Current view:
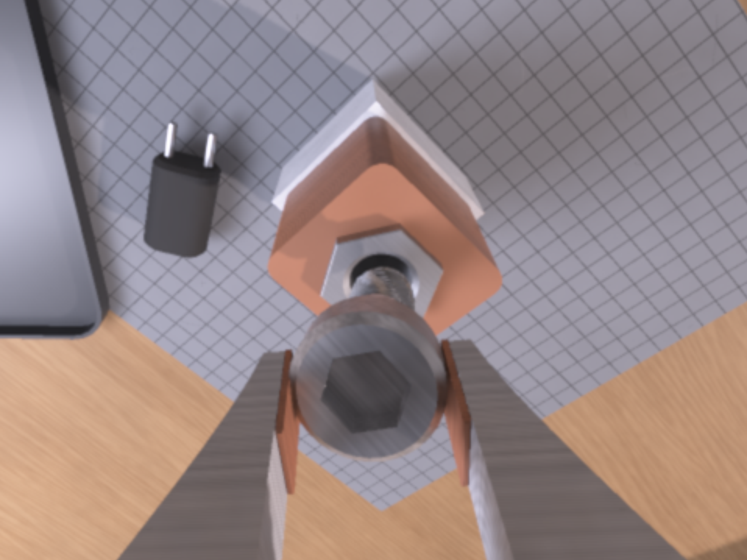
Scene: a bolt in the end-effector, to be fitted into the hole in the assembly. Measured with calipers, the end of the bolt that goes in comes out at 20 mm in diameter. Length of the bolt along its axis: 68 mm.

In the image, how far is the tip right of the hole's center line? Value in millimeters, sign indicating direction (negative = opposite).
0.3

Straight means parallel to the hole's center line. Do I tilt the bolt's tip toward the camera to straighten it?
Yes.

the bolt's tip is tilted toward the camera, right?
no

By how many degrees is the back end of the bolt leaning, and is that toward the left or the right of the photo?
4°, toward the left.

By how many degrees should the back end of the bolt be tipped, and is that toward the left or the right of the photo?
4°, toward the right.

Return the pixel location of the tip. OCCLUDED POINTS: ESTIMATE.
[382, 297]

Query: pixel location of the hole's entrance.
[380, 284]

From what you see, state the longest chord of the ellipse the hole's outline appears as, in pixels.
64 px

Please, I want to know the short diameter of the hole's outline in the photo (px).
54 px

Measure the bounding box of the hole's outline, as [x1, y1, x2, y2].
[349, 256, 412, 310]

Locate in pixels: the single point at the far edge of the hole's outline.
[383, 310]

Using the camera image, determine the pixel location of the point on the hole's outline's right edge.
[412, 281]

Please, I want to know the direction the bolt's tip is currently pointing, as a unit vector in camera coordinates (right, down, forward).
[0.16, -0.15, 0.97]

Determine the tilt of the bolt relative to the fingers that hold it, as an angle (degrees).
20°

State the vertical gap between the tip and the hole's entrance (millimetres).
9.7 mm

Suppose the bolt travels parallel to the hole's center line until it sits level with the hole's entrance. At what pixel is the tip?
[381, 280]
